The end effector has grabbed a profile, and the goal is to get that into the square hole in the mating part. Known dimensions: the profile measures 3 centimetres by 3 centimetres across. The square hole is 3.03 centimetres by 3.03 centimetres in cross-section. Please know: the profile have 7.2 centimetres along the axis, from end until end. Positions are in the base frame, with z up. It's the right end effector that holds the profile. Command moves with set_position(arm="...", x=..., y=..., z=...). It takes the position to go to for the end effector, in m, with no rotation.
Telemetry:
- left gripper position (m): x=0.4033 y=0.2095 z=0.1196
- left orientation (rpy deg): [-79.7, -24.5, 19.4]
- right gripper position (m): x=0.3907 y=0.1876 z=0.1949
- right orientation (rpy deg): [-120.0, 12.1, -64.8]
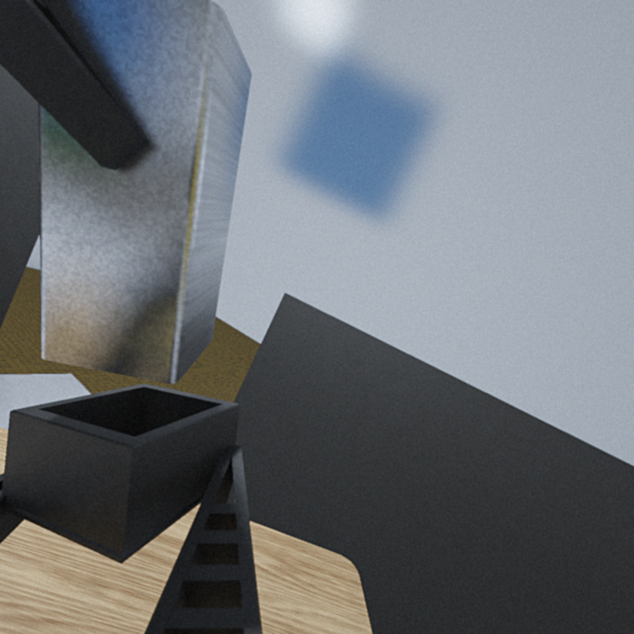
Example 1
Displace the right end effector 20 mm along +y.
set_position(arm="right", x=0.3907, y=0.2076, z=0.1949)
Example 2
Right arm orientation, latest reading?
[-120.0, 12.1, -64.8]
